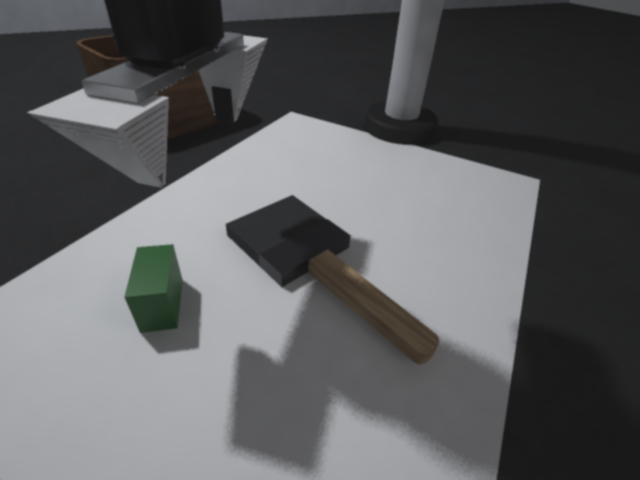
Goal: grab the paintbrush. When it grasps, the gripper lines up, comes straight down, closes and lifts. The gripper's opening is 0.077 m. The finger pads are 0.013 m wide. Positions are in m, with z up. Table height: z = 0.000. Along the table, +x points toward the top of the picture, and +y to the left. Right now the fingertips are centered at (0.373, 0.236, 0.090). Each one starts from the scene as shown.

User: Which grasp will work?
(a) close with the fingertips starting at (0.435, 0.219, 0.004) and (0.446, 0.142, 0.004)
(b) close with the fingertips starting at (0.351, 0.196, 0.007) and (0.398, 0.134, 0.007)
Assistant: (b)

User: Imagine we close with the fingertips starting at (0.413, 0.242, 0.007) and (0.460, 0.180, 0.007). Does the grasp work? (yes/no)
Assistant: no

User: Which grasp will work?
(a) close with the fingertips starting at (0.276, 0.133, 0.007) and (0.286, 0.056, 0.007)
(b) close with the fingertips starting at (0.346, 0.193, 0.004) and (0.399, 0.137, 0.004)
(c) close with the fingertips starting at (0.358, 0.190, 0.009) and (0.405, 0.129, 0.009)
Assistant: (b)

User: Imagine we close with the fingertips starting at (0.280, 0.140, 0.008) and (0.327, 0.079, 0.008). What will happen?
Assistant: It's held firmly, and lifts cleanly.

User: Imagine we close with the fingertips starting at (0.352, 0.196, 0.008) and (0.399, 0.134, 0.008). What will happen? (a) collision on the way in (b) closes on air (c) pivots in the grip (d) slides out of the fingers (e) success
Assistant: e

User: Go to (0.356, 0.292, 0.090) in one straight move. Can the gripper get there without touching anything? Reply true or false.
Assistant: true

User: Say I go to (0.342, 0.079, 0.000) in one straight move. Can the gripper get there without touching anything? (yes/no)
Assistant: no

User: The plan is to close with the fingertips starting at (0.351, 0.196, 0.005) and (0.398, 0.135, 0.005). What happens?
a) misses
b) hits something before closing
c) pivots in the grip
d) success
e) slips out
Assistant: d

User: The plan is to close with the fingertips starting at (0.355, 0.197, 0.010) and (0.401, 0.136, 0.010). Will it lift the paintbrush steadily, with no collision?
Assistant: Yes

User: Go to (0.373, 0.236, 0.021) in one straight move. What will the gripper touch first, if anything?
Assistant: The block
